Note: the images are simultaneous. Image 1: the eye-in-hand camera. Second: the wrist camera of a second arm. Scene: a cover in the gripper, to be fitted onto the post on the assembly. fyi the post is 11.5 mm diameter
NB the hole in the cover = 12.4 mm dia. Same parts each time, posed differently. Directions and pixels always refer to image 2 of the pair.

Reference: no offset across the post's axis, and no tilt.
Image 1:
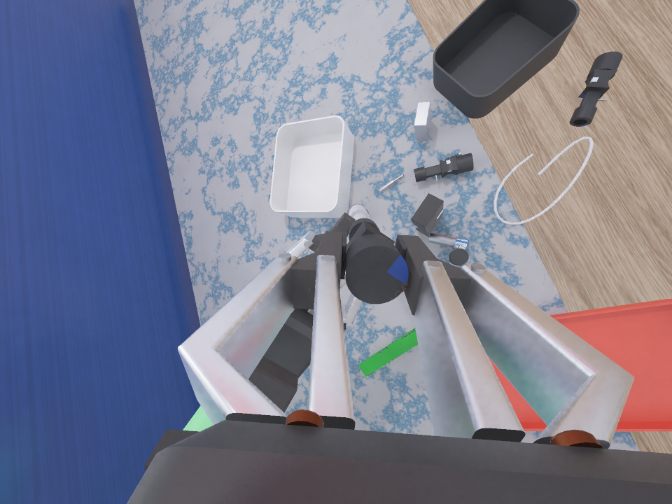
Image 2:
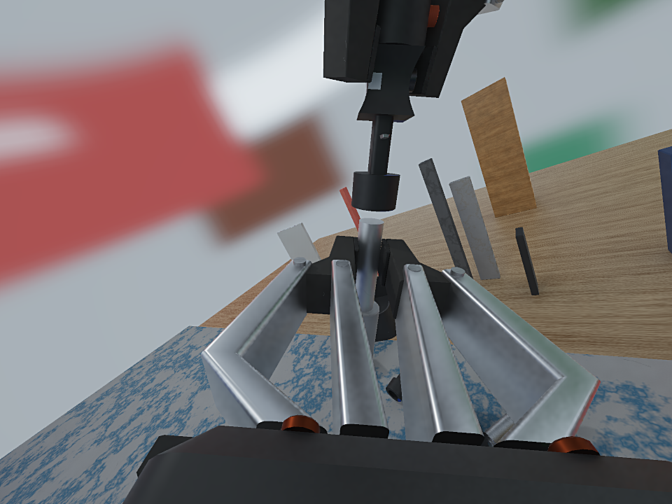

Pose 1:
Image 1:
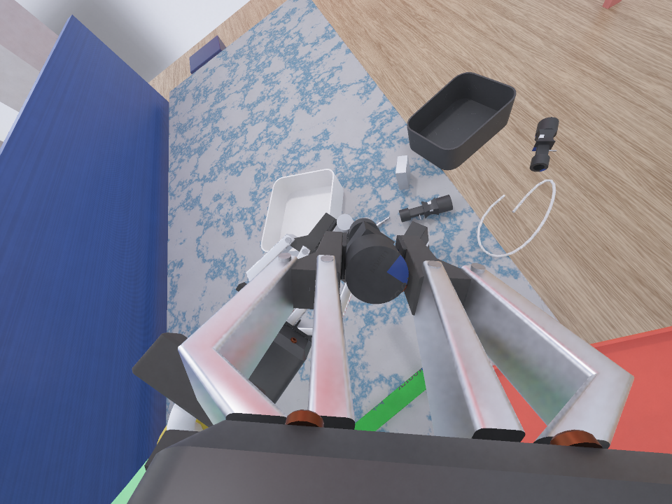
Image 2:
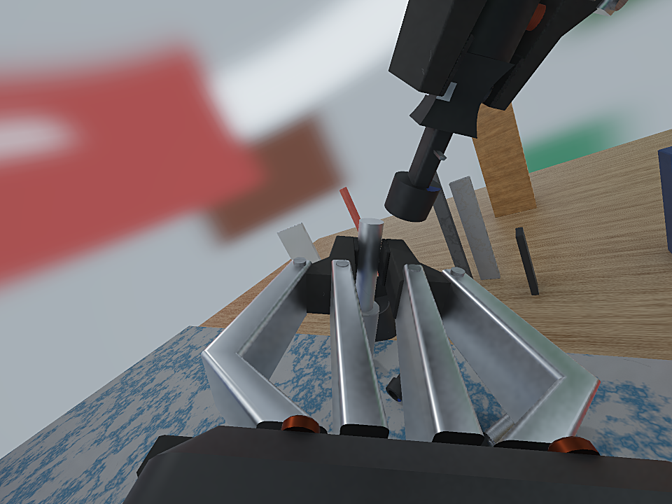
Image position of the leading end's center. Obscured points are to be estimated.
(405, 210)

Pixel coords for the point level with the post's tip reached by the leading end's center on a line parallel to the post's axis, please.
(403, 222)

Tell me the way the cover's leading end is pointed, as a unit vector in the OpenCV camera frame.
[-0.19, 0.77, 0.61]
